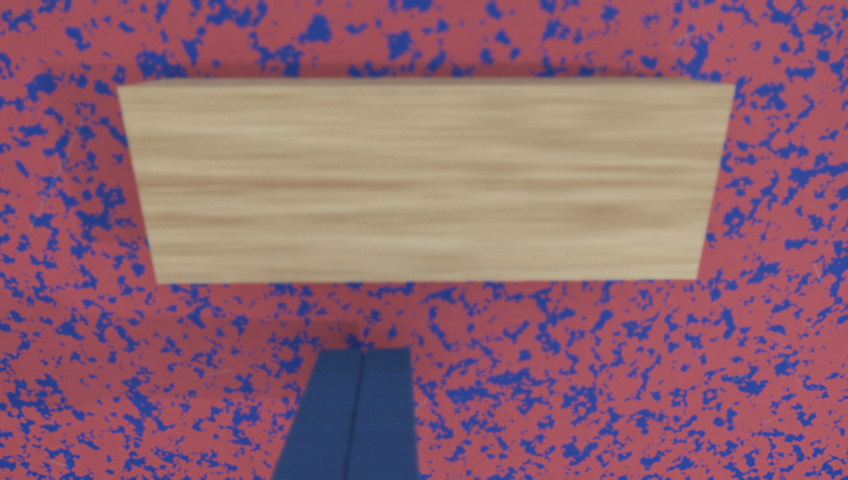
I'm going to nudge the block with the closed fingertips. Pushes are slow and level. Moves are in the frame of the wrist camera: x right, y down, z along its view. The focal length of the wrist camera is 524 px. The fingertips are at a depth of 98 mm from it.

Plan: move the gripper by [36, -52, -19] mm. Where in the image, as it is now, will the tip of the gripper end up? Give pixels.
[594, 76]

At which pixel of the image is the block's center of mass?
[427, 177]

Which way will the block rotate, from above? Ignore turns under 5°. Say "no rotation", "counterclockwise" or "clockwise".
counterclockwise
